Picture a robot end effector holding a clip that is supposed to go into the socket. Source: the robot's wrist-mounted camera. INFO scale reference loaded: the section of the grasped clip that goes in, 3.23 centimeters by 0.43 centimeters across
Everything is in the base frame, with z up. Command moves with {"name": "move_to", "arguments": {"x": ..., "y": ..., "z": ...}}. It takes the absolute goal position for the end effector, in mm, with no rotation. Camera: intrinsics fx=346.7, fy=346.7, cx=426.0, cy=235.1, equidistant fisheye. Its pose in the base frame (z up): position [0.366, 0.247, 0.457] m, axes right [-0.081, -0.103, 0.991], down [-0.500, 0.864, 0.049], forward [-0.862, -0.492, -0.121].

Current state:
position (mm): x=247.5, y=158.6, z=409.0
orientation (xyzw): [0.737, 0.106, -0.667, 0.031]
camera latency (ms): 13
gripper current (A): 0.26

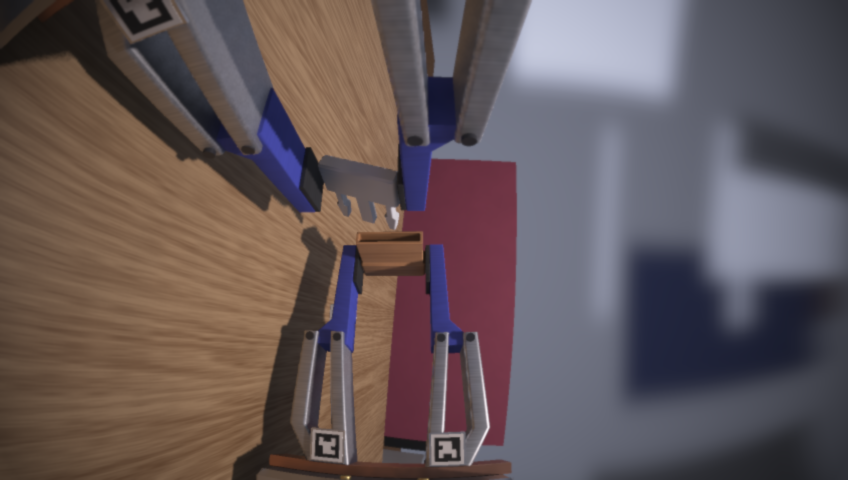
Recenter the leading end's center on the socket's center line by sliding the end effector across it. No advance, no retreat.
{"name": "move_to", "arguments": {"x": 246.7, "y": 162.1, "z": 418.5}}
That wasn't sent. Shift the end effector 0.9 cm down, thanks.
{"name": "move_to", "arguments": {"x": 247.5, "y": 158.6, "z": 400.0}}
